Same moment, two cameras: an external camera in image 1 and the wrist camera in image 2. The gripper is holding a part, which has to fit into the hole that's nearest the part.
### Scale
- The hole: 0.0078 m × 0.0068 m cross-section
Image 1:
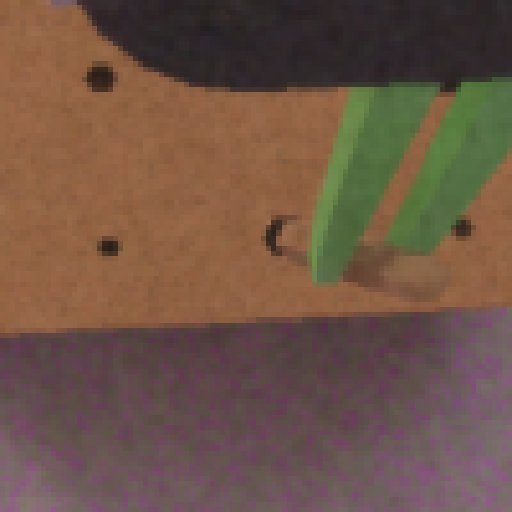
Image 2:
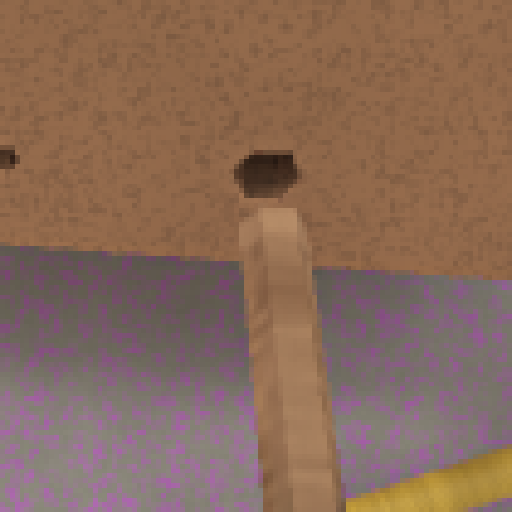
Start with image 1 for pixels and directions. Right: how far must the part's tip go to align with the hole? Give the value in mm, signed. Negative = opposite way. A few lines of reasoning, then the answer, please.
Leading end at (298, 241), hole at (286, 237)
Gap along the axis ≈ 8.7 mm
Pushed straight in, it lands at (286, 238)
Its miss has a component of 0.1 px right
Scale that way ≈ 5.92 px/mm
Offset = 0.1 / 5.92 = 0.0 mm
Answer: 0.0
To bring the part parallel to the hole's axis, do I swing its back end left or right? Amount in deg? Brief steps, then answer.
Leading end at (298, 241)
50 mm back along its center line: (372, 263)
If it were straight, that would be at (372, 262)
The difference has a component of 0.2 px left
At about 6.64 px/mm, that's 0.2 / 6.64 = 0.0 mm
Its back end leans asin(0.0 / 50) = 0° that way
Answer: 0 degrees
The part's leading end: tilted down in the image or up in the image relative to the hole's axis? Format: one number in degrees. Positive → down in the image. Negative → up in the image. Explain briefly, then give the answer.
Leading end at (298, 241)
50 mm back along its center line: (372, 263)
If it were straight, that would be at (372, 262)
The difference has a component of 1.8 px down in the image
At about 6.74 px/mm, that's 1.8 / 6.74 = 0.3 mm
Its back end leans asin(0.3 / 50) = 0° that way
Answer: 0
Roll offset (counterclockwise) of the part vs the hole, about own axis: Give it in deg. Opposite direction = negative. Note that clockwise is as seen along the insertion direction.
0
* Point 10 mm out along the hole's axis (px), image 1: (299, 241)
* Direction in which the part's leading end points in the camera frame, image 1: [-0.06, 0.01, 1.00]
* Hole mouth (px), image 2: (266, 177)
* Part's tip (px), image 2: (272, 229)
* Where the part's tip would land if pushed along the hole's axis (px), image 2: (266, 178)
